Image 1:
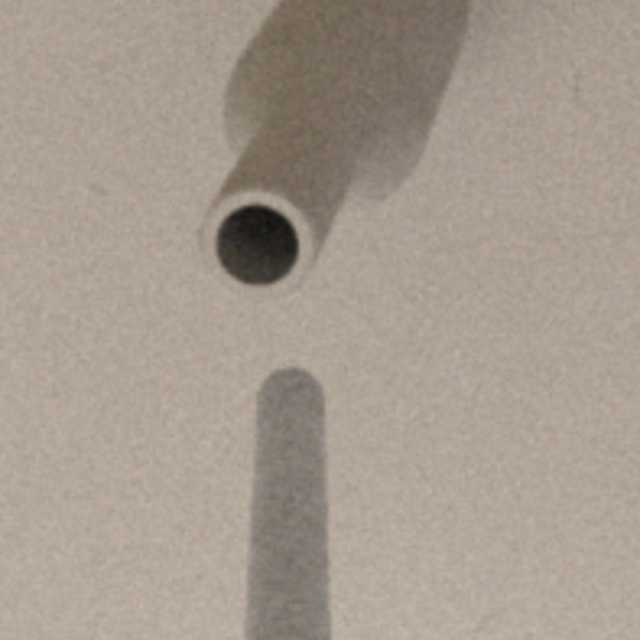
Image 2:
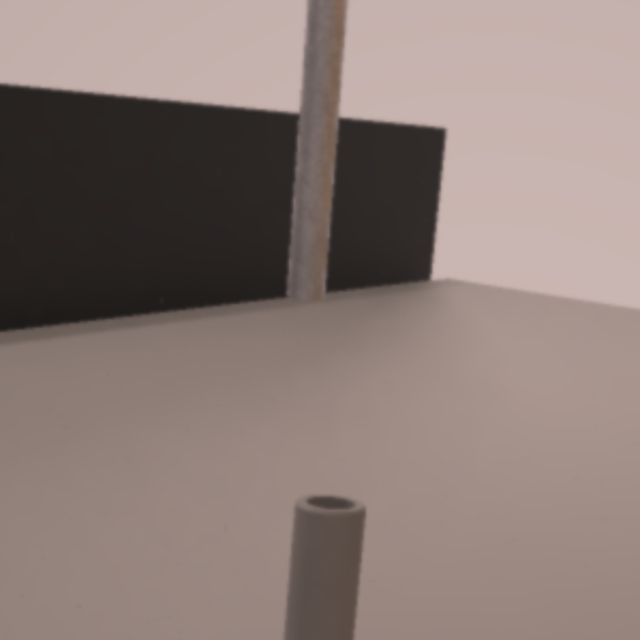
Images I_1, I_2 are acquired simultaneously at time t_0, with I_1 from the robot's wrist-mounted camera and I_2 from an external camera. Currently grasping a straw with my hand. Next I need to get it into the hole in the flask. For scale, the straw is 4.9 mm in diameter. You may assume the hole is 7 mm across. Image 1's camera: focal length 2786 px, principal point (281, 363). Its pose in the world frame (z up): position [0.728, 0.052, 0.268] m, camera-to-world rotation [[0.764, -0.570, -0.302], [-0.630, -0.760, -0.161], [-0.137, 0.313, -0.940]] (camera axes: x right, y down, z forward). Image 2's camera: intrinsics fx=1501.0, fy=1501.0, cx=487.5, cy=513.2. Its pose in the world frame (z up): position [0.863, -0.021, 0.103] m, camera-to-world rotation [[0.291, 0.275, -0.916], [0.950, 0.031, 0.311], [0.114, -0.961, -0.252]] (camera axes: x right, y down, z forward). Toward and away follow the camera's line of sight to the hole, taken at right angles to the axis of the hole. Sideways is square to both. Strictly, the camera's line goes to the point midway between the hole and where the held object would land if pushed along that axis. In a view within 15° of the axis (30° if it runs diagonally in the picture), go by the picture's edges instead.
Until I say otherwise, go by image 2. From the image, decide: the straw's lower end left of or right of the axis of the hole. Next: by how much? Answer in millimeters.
Left, 5.8 mm
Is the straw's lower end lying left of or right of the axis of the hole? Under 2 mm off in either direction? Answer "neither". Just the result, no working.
Left
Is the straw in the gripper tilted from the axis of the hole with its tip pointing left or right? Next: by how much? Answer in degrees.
0 deg
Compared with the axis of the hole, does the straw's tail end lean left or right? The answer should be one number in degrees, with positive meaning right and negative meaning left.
0
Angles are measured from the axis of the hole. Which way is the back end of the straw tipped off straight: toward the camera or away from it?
The back end is tipped toward the camera.
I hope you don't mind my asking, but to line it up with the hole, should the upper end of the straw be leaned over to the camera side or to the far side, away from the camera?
Far side
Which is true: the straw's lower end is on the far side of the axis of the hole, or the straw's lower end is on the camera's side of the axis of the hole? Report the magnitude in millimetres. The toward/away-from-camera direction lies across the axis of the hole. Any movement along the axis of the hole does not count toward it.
Camera's side, 4.5 mm
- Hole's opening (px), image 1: (257, 245)
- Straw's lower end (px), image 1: (290, 400)
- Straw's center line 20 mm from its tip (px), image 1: (289, 482)
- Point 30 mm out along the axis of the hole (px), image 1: (196, 359)
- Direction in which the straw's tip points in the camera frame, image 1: [0.01, -0.26, 0.97]
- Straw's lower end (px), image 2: (305, 295)
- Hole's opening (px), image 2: (331, 503)
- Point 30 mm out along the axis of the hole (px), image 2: (350, 289)
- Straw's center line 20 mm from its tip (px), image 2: (317, 143)
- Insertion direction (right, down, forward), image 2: [-0.11, 0.96, 0.25]
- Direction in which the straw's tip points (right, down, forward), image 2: [-0.12, 0.91, 0.39]
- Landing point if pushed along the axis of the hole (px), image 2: (288, 507)
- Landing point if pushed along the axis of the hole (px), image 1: (338, 284)
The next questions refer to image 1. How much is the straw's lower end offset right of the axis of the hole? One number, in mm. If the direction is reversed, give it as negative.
7.4
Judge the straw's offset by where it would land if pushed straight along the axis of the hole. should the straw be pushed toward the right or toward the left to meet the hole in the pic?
toward the left
